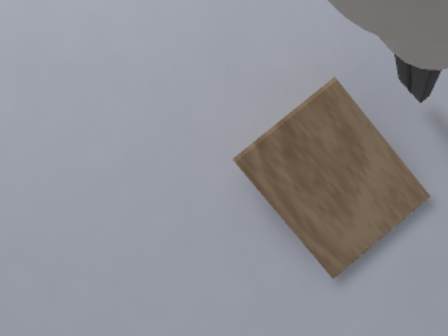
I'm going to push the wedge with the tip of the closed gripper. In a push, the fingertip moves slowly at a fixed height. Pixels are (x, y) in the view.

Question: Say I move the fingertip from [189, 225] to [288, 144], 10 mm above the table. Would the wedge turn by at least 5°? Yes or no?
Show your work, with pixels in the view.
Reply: In the view, it goes mostly right.
The center of mass is at [322, 166].
The push's line passes above the center of mass.
Pushing right, above the center of mass, turns it clockwise.
Answer: Yes
